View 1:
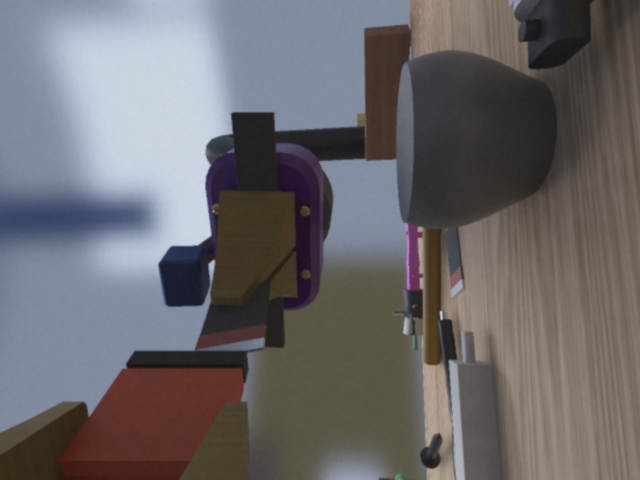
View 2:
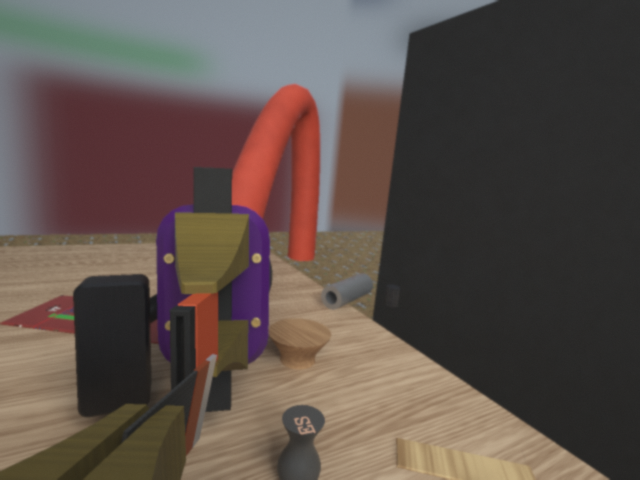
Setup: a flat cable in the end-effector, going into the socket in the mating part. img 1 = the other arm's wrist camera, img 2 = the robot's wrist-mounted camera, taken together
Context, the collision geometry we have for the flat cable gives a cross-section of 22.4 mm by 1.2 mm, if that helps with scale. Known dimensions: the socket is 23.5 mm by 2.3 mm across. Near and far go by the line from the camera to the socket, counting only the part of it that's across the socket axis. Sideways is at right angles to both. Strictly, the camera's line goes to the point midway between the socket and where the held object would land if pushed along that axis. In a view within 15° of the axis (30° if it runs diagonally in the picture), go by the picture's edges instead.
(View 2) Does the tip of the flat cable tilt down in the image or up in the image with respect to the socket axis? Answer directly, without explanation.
Down

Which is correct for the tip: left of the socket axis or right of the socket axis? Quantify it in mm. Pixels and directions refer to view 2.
Right, 13 mm

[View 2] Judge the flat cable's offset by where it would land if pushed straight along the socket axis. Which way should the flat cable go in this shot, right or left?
It should go left.

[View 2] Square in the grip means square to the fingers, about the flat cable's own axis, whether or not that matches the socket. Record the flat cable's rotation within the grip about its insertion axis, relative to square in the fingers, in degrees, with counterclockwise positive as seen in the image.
-11°

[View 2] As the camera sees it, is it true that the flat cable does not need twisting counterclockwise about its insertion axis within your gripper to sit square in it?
No

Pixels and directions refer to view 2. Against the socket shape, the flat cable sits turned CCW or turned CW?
CW

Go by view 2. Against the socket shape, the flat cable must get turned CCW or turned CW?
CCW

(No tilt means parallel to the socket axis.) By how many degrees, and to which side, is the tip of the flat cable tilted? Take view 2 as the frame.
6° to the right

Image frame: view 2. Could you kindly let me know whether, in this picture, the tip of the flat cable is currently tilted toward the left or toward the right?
The tip is tilted toward the right.

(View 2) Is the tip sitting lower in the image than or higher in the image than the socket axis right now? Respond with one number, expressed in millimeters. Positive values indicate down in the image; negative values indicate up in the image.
+4
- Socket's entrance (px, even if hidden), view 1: (193, 358)
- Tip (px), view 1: (227, 354)
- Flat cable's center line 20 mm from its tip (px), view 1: (237, 311)
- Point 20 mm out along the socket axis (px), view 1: (214, 311)
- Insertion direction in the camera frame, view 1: [0.00, 0.40, -0.92]
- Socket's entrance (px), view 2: (179, 355)
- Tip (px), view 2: (206, 396)
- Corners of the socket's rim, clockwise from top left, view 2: (175, 316), (183, 316), (183, 392), (176, 392)
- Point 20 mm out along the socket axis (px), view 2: (146, 389)
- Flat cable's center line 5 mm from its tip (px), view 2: (196, 406)
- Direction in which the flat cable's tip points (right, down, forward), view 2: [0.12, -0.04, 0.99]
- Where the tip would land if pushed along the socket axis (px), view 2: (224, 367)
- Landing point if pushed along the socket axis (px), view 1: (212, 399)

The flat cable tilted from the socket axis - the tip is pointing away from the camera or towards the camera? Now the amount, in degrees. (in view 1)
Away, 4°

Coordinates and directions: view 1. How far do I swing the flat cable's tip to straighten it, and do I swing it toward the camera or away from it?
4°, toward the camera
